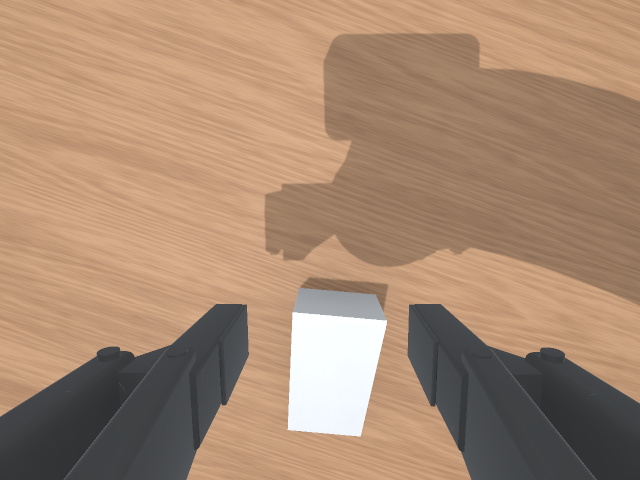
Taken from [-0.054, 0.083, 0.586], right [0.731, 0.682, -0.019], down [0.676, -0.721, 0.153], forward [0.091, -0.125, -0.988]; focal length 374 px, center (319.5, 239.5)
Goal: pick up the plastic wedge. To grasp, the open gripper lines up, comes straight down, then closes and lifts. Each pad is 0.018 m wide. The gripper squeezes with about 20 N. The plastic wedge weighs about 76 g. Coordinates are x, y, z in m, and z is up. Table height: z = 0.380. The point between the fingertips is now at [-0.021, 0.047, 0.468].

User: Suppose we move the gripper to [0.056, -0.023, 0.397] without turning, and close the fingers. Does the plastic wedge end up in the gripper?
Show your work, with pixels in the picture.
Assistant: Open fingertips: [294, 455] and [389, 456]
Their height above the table: 0.017 m
Way in: clear.
Between the pads: nothing. They close 0.011 m short of it.
Answer: No

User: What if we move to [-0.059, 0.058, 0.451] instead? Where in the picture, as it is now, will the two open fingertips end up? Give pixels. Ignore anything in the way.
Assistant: [197, 223] and [343, 223]

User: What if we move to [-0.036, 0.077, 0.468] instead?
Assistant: [273, 236] and [439, 235]

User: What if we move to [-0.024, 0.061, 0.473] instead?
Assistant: [265, 300] and [435, 300]

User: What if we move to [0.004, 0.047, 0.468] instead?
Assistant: [302, 378] and [459, 379]
